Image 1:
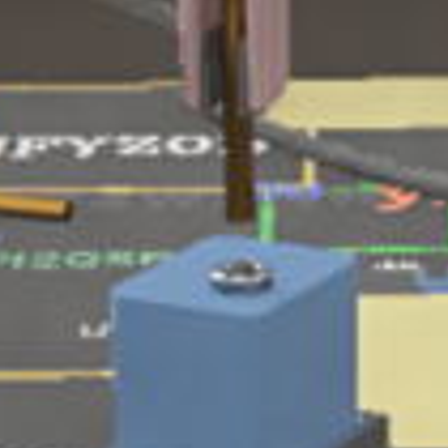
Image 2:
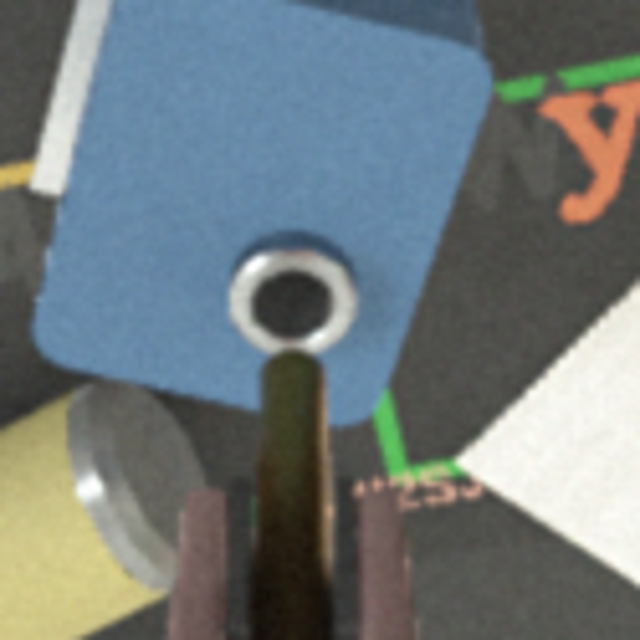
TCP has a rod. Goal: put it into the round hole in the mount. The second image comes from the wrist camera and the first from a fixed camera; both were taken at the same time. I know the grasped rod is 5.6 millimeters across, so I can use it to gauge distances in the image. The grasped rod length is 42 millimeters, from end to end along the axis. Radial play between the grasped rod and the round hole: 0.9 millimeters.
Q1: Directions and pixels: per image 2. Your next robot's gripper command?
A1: It's lined up and straight, so guide it straight in.
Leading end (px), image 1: (240, 219)
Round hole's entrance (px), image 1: (241, 269)
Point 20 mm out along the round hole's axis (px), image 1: (238, 164)
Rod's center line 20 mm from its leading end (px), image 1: (237, 113)
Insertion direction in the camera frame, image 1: [0.02, 0.96, 0.27]
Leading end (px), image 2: (292, 376)
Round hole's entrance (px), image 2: (292, 307)
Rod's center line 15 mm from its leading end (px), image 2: (292, 502)
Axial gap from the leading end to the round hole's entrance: 0.95 cm
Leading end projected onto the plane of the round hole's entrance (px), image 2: (292, 307)
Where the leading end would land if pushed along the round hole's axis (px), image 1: (241, 269)
